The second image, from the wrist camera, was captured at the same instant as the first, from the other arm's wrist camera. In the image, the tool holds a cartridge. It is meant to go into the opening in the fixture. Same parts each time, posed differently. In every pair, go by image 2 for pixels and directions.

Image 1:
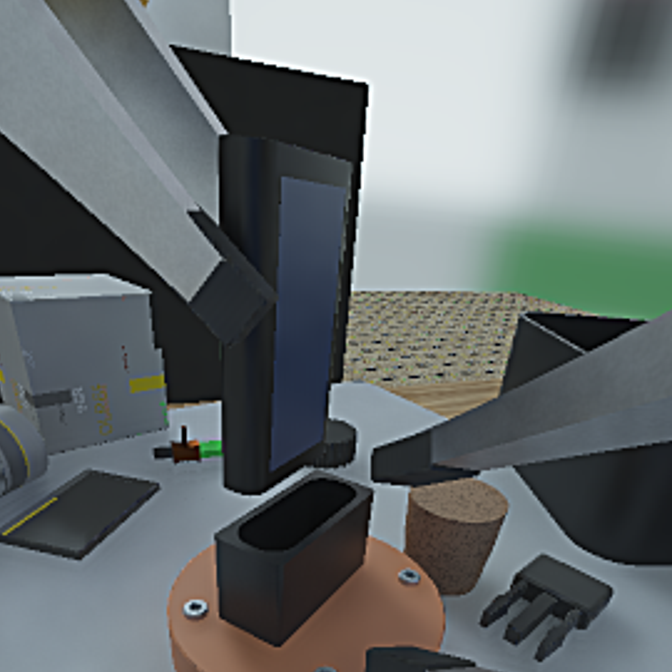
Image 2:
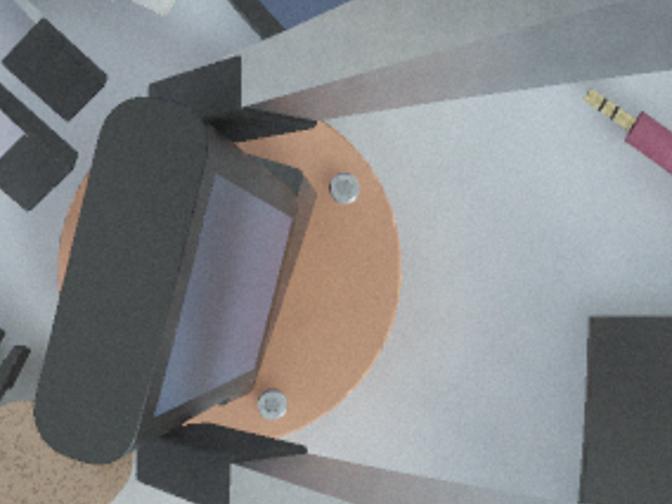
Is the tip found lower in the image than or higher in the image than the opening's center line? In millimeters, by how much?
lower, 3.1 mm
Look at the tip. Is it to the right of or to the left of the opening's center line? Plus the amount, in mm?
right, 8.0 mm
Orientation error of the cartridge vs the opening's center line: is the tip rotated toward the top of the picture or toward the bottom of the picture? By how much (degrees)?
up, 2 degrees

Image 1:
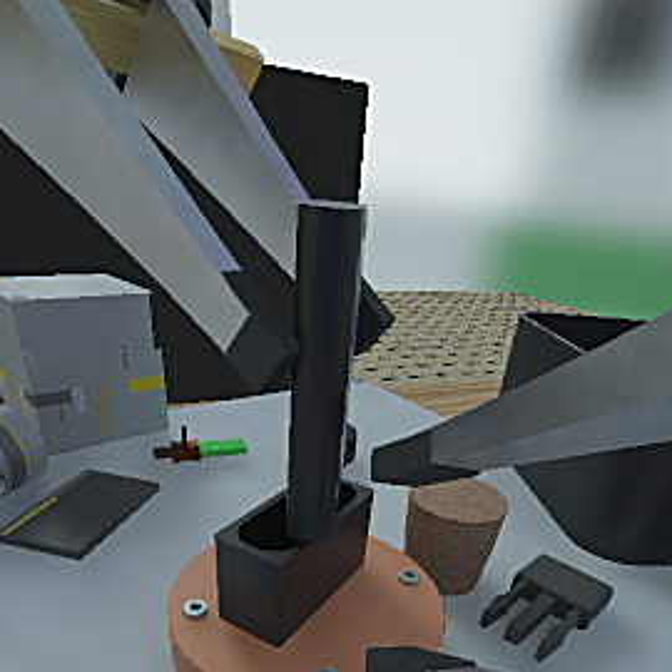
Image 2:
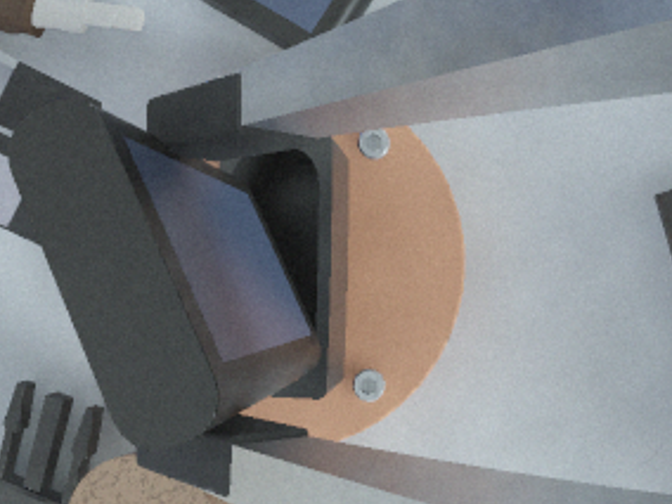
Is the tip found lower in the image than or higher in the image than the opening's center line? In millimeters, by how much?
lower, 2.7 mm
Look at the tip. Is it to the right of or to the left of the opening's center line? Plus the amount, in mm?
left, 2.8 mm
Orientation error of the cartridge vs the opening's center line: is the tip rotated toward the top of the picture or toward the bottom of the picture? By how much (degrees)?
0 degrees

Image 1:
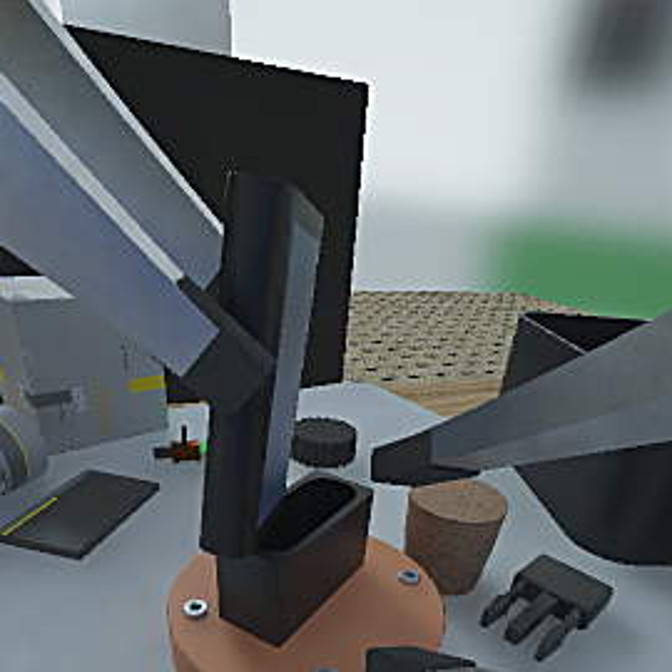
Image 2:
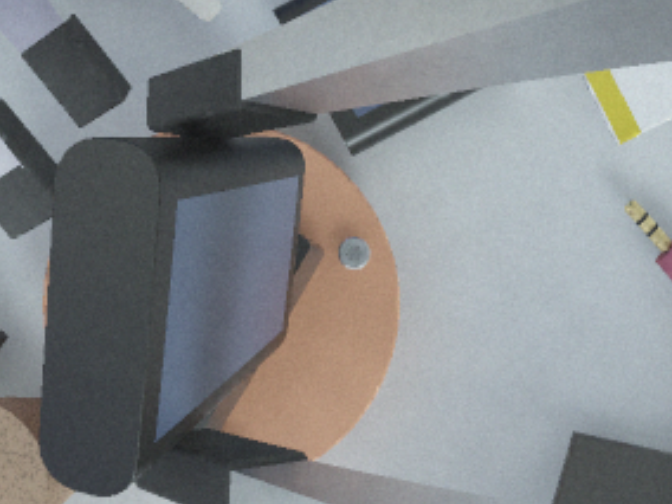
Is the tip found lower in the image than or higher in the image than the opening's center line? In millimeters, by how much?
higher, 14.7 mm
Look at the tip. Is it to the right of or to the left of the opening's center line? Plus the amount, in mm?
right, 13.2 mm
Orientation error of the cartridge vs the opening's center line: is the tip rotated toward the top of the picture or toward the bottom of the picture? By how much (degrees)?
up, 10 degrees
